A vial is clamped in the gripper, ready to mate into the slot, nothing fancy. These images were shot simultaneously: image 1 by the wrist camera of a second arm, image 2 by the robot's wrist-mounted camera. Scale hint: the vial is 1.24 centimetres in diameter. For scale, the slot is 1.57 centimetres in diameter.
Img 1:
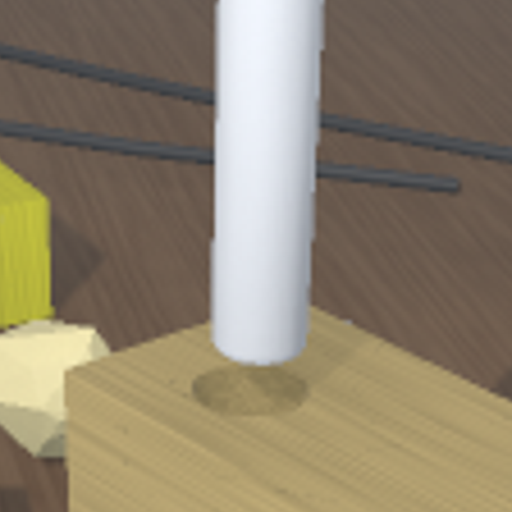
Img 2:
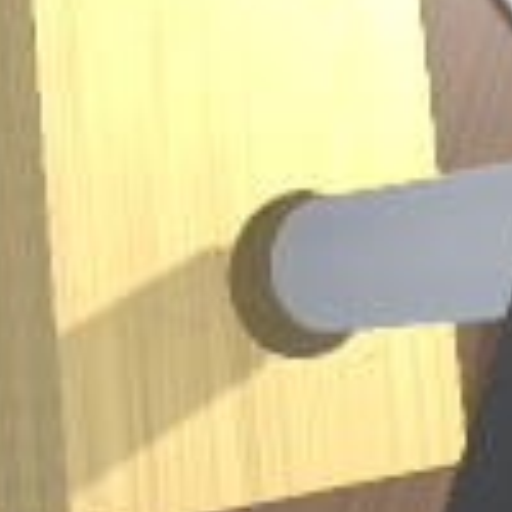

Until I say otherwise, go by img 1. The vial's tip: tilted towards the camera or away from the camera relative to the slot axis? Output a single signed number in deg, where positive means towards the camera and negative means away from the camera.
0
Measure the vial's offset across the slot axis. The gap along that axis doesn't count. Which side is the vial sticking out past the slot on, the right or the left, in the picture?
right
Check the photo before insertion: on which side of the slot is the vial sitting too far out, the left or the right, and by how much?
The right, 1.0 mm
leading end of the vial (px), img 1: [259, 346]
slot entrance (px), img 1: [250, 389]
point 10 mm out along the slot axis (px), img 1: [251, 319]
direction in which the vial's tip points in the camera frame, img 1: [-0.07, 0.82, 0.57]
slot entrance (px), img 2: [303, 274]
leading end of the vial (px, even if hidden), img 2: [326, 264]
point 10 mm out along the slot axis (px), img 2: [352, 268]
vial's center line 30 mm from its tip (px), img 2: [487, 242]
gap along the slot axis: 6.3 mm
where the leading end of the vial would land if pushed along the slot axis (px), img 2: [295, 267]
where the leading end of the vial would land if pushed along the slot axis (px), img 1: [258, 390]
